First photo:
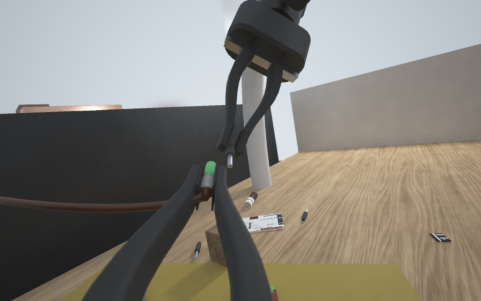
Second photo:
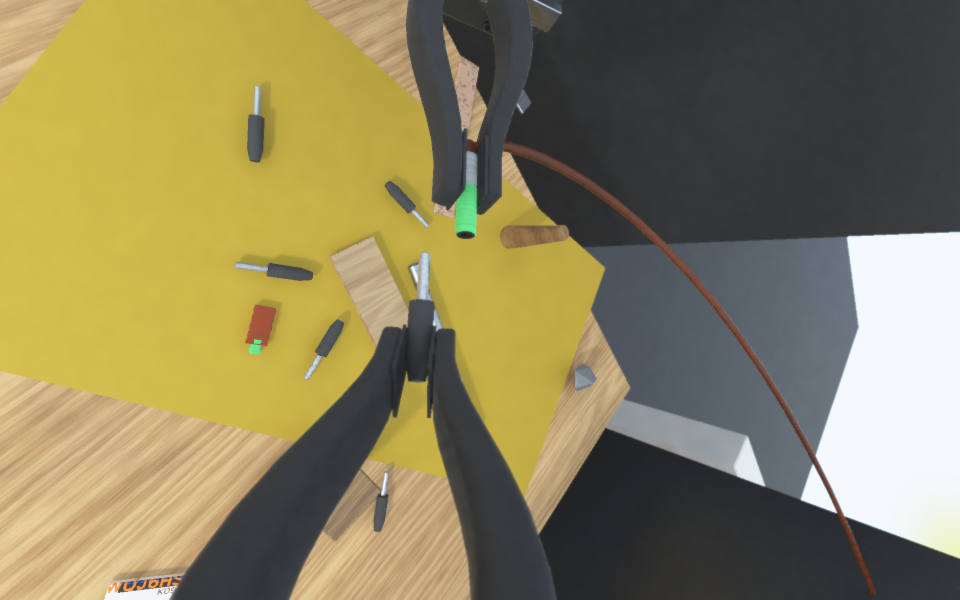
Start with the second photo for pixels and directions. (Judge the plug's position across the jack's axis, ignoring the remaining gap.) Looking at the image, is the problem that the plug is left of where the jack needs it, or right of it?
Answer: It's left of it.
